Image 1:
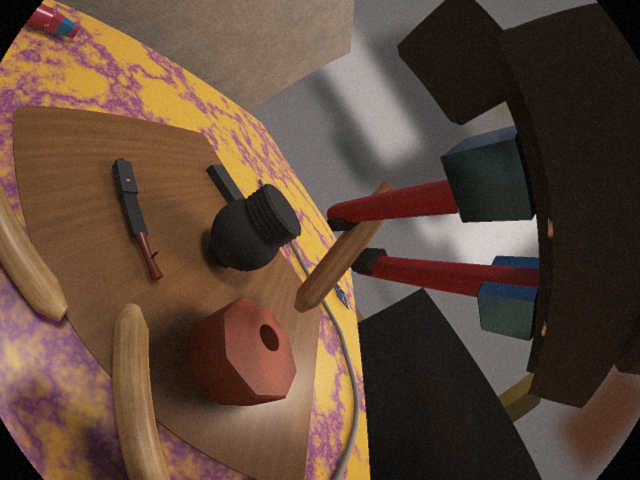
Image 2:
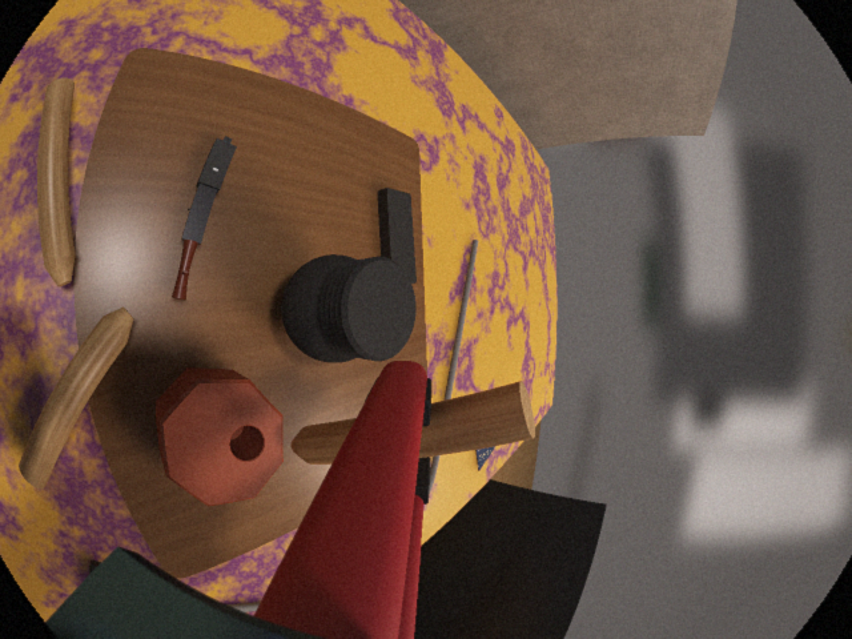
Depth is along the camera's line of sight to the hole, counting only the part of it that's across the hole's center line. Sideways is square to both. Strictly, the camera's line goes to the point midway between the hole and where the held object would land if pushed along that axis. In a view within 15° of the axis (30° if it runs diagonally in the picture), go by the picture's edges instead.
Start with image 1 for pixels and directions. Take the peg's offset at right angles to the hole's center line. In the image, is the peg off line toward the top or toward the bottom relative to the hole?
Toward the top

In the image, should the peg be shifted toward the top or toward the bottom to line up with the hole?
Toward the bottom

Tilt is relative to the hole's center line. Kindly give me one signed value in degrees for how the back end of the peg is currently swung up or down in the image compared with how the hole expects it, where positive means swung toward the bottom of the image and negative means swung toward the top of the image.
-23°

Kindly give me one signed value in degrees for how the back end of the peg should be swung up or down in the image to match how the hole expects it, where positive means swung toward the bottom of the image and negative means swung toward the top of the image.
+23°

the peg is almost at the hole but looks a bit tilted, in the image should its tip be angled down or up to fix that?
its tip should be angled up.

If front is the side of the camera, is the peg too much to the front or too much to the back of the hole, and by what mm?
Too much to the back, 15.2 mm.

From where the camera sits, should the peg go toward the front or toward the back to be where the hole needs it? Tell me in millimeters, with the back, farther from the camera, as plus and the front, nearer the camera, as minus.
-15.2 mm

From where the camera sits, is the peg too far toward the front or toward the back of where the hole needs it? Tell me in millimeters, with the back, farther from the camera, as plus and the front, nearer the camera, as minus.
+15.2 mm

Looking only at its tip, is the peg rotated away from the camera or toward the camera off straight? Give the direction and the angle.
Toward the camera, 4°
